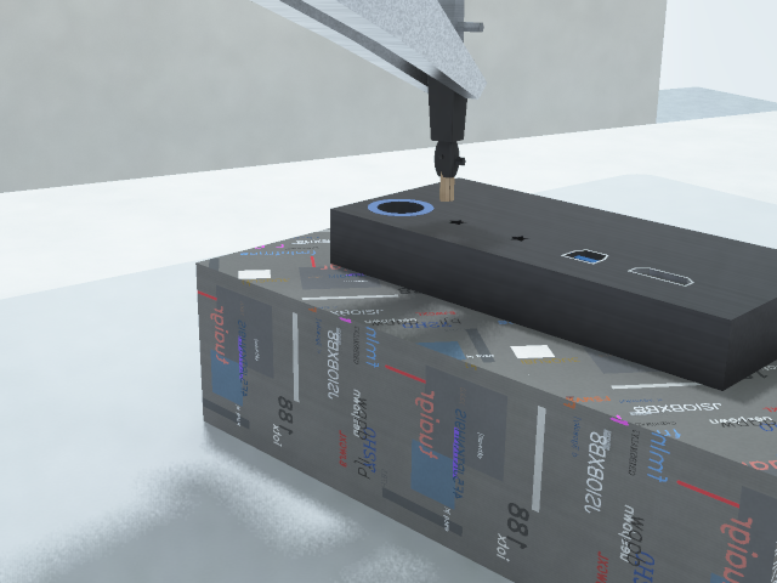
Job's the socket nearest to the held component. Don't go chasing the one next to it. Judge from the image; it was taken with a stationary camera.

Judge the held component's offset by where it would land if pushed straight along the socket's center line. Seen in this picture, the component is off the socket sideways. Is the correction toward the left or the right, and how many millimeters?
Toward the right, 3 mm
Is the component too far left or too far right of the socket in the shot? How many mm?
Left, 3 mm
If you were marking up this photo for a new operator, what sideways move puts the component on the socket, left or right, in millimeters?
Right, 3 mm
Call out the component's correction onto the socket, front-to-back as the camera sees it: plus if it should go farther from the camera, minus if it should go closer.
-2 mm
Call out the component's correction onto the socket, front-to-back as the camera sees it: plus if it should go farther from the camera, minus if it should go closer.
-2 mm
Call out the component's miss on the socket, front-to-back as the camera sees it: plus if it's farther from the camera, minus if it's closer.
+2 mm
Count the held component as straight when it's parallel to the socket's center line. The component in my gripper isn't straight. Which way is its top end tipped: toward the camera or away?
Away from the camera.
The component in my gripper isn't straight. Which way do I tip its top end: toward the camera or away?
Toward the camera.
